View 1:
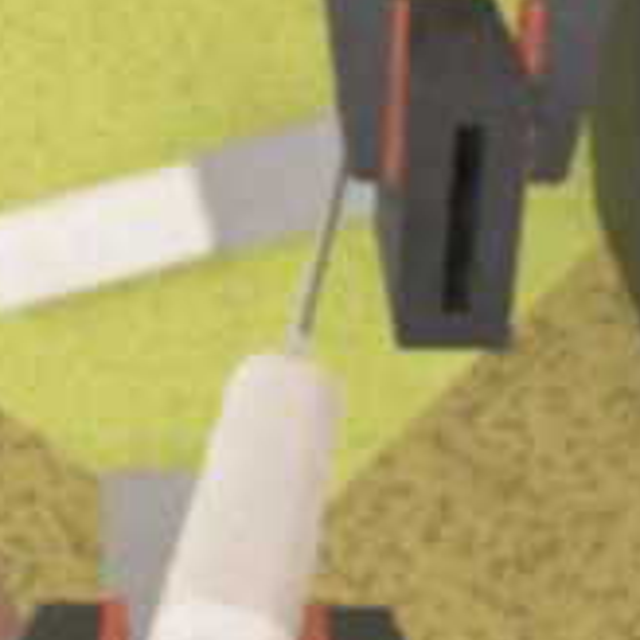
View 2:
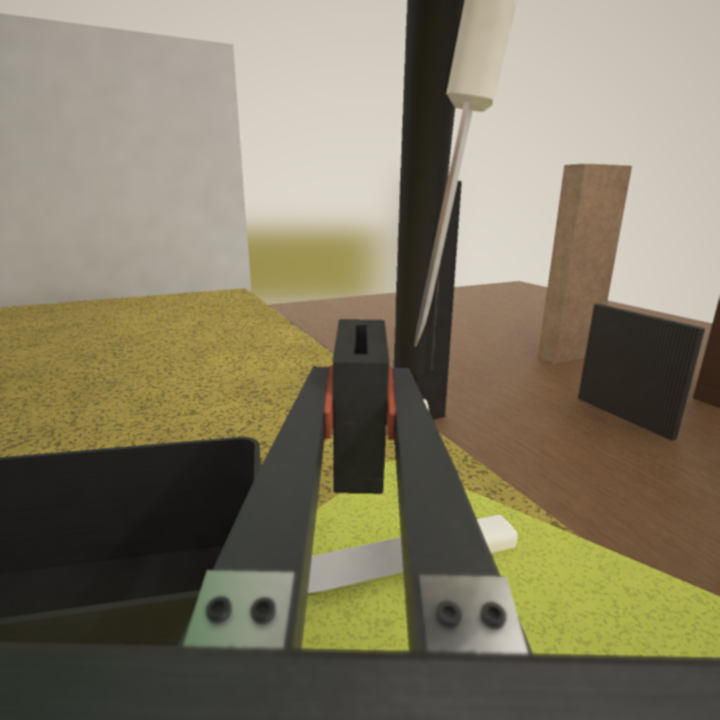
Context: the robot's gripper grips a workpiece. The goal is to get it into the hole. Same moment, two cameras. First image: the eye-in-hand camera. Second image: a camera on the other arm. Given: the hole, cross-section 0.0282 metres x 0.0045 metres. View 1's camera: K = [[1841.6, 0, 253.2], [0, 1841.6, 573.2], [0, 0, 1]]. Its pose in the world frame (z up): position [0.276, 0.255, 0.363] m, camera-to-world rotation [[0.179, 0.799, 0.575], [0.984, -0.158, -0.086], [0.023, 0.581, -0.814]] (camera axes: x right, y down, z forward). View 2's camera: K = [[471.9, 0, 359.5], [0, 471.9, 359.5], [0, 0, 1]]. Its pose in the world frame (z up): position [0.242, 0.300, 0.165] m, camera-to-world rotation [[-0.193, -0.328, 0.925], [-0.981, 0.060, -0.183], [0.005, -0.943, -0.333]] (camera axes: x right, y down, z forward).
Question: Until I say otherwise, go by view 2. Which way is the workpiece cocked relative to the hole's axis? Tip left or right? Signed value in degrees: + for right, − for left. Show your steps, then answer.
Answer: Tip at (419, 334)
50 mm back along its center line: (453, 178)
If it were straight, that would be at (431, 176)
The difference has a component of 22.1 px right
At about 3.41 px/mm, that's 22.1 / 3.41 = 6.5 mm
Its rear end leans asin(6.5 / 50) = 7° that way, so its tip points left
So: -7
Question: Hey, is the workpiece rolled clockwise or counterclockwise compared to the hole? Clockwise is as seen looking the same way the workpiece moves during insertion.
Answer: clockwise
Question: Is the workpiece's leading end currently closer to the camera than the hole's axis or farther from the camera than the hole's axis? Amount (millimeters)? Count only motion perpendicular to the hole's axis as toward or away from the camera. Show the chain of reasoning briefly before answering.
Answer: View 2: tip at (419, 334), hole at (361, 338)
View 1: tip at (325, 224), hole at (463, 220)
Let g be the gap along the axis, d the offset away from view 2's camera, and s the offset to the right in view 2
s ≈ 19.7 mm
In view 2 it looks 1.6 mm out along the axis: 0.94 g + 0.35 d - 0.02 s = 1.6
In view 1 it looks -5.4 mm out along the axis: 0.37 g + 0.85 d - 0.38 s = -5.4
Solving: g = 1.4 mm, d = 1.8 mm
So: farther, 1.8 mm
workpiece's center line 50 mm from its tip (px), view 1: (290, 366)
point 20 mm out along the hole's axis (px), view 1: (479, 274)
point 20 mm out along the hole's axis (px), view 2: (362, 280)
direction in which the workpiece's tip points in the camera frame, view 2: [-0.15, 0.90, 0.41]
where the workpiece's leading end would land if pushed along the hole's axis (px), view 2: (419, 339)
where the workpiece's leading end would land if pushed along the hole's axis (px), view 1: (325, 221)
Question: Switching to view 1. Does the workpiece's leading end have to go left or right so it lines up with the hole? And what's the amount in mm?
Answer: right, 19.2 mm
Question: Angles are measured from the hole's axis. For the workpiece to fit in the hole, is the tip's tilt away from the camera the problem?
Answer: Yes
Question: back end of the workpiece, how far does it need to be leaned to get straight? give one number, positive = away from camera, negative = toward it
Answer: +3°
